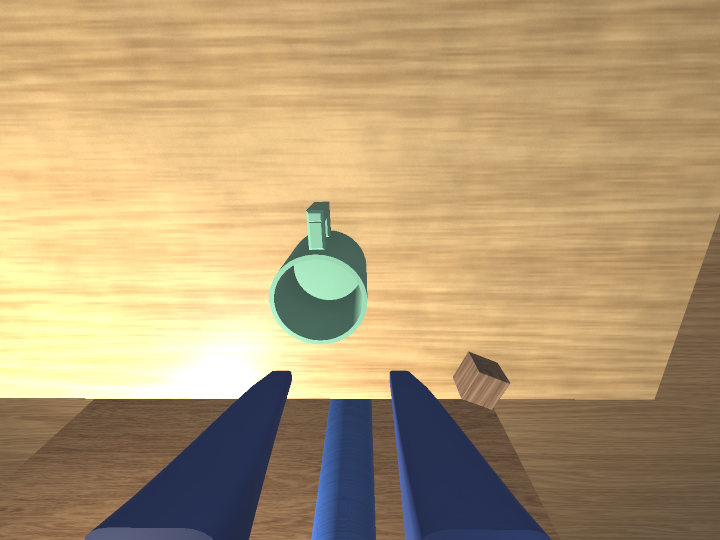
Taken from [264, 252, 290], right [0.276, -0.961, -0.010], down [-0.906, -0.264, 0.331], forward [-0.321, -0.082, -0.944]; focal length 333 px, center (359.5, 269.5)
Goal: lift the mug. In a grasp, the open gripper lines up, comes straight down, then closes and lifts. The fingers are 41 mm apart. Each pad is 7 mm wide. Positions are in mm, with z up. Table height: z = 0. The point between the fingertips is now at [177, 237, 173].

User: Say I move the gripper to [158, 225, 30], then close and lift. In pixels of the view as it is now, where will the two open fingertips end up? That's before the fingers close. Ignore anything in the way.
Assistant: [336, 290] and [384, 290]

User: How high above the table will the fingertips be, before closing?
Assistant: 30 mm

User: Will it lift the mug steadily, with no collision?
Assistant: Yes
